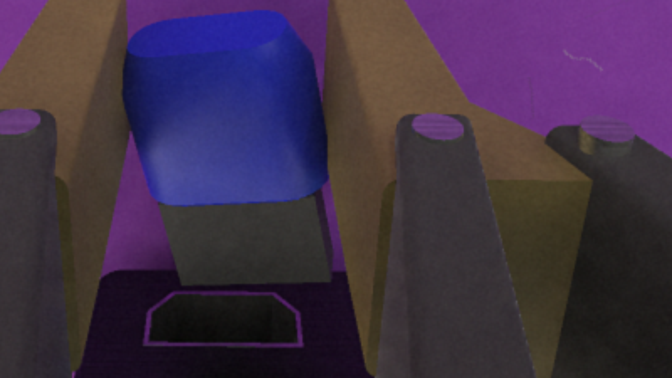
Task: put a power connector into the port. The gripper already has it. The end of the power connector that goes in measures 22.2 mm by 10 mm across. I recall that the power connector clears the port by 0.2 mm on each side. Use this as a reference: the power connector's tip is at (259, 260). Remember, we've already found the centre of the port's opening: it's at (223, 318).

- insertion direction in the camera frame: [0.00, 0.92, 0.38]
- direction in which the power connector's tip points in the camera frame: [0.20, 0.89, 0.42]
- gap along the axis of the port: 11.9 mm
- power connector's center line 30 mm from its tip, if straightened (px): (263, 82)
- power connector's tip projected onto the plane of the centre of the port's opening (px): (258, 322)

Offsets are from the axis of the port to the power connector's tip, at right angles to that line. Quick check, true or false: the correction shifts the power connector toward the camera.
False

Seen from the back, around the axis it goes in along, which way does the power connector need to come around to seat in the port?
Counterclockwise

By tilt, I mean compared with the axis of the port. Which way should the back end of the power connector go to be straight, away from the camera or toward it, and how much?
Away from the camera, 3 degrees.

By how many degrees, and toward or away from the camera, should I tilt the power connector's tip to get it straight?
3 degrees, toward the camera.

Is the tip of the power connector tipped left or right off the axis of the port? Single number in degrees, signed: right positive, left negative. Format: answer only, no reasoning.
+12

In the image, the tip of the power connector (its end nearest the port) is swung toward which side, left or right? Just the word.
right
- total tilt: 12°
